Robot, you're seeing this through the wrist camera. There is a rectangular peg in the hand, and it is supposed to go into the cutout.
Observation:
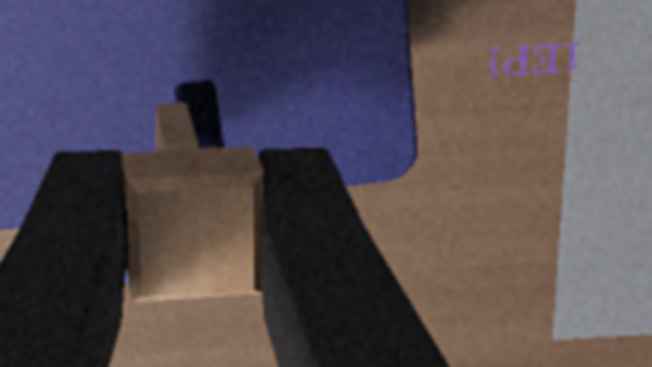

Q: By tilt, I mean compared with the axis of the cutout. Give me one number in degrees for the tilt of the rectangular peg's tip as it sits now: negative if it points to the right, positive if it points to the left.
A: +6°

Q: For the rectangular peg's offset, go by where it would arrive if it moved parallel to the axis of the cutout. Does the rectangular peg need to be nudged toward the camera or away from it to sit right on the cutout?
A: Away from it

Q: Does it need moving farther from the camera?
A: Yes.

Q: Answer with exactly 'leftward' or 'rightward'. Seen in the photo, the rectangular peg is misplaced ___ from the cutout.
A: leftward

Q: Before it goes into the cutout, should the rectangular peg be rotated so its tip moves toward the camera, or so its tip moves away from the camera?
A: It should be rotated so its tip moves toward the camera.

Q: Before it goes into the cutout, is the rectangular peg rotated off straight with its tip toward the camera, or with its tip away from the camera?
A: It's rotated with its tip away from the camera.

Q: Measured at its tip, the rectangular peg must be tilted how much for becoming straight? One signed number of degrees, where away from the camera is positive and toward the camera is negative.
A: -5°

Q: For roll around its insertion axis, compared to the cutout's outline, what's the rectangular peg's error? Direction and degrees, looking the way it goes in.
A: Clockwise 7°

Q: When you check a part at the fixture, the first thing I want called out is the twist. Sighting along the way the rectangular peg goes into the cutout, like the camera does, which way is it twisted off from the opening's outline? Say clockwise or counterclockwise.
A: clockwise
